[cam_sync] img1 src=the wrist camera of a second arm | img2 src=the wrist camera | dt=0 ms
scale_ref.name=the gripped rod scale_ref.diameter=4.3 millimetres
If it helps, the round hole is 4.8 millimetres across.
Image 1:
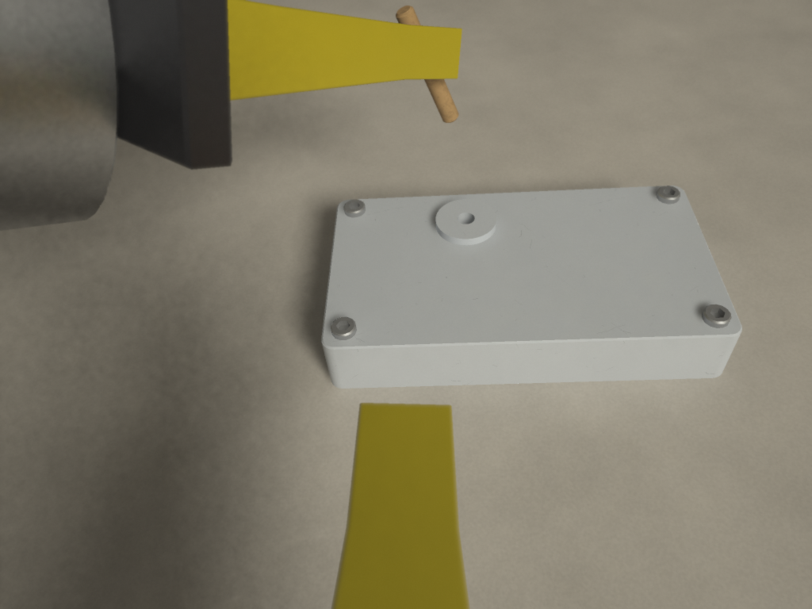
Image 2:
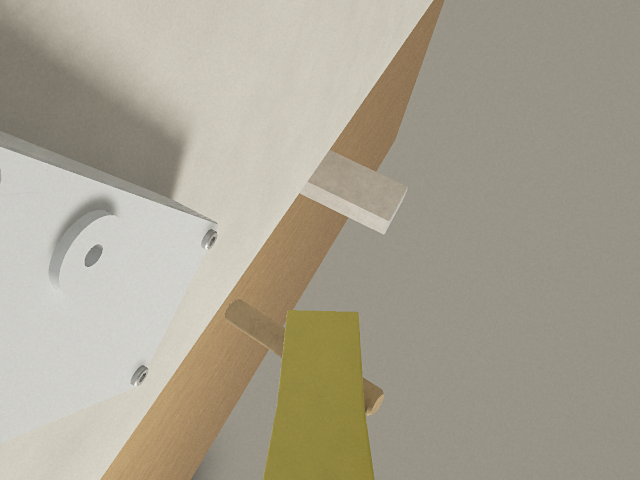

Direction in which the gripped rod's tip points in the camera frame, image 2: [-0.78, -0.40, 0.48]
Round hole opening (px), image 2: (93, 255)
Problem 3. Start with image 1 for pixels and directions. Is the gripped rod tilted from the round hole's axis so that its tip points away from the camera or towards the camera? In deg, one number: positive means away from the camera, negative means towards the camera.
1
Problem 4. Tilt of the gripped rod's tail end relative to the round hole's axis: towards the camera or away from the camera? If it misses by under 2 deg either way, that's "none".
none
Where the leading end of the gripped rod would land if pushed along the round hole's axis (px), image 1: (452, 209)
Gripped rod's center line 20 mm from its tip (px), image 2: (323, 368)
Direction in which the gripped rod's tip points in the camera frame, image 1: [0.40, 0.61, 0.68]
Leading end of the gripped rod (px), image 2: (232, 308)
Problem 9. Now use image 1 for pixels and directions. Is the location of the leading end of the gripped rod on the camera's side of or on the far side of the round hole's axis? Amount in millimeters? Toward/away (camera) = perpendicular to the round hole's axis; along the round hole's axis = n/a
4.0 mm to the far side
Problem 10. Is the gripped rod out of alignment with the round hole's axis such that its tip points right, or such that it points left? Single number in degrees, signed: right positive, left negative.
20
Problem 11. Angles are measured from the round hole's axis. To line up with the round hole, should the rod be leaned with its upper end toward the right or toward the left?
Its upper end should be leaned toward the right.
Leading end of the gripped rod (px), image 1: (451, 118)
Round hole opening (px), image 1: (466, 218)
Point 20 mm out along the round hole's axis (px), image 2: (183, 304)
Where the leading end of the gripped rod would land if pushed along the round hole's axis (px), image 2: (93, 233)
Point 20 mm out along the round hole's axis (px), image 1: (466, 158)
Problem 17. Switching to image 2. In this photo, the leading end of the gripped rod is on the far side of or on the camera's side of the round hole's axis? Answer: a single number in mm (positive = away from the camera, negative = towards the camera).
-4.2
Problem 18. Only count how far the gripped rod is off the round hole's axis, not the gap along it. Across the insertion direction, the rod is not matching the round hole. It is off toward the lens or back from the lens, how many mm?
Toward the lens, 4.2 mm.
